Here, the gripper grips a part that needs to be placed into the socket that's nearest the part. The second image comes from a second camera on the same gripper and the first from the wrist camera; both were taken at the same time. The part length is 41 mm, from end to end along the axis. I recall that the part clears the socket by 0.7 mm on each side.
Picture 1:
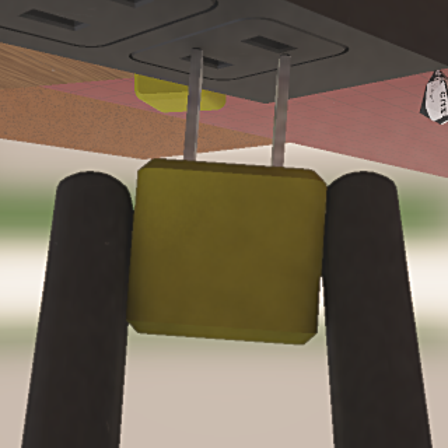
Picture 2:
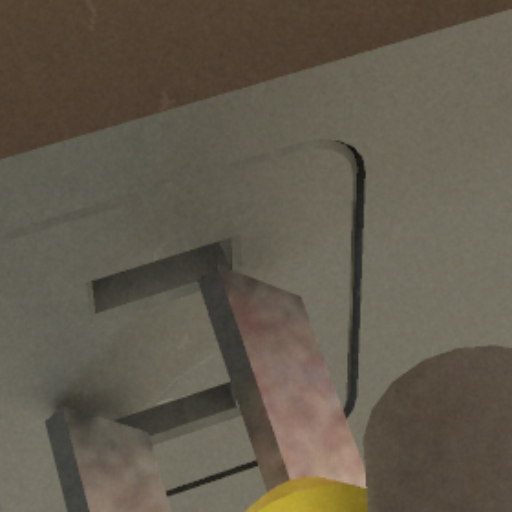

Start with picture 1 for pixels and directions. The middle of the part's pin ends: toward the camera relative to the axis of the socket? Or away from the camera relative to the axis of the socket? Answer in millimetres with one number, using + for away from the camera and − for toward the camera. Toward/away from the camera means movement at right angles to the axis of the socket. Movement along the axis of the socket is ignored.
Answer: -1.0
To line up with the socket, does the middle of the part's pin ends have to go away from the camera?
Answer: Yes
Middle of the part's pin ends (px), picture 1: (240, 57)
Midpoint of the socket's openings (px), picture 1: (237, 53)
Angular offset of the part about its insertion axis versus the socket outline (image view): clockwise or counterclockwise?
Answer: clockwise
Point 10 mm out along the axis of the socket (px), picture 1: (237, 121)
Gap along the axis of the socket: 0.8 mm
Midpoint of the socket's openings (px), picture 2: (171, 352)
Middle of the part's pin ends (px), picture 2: (170, 354)
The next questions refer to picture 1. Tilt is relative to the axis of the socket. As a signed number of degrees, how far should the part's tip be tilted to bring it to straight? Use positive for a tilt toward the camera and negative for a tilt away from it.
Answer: +4°
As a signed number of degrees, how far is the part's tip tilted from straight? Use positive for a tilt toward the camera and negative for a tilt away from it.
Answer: -4°
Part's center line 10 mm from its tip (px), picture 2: (218, 508)
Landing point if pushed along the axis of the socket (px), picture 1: (240, 51)
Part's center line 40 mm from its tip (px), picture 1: (221, 330)
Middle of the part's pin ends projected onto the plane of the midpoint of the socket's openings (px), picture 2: (165, 342)
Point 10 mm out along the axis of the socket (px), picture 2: (237, 498)
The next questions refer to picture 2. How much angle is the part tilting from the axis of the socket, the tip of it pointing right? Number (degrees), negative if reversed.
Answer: 6
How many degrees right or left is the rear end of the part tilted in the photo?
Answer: 6° left.
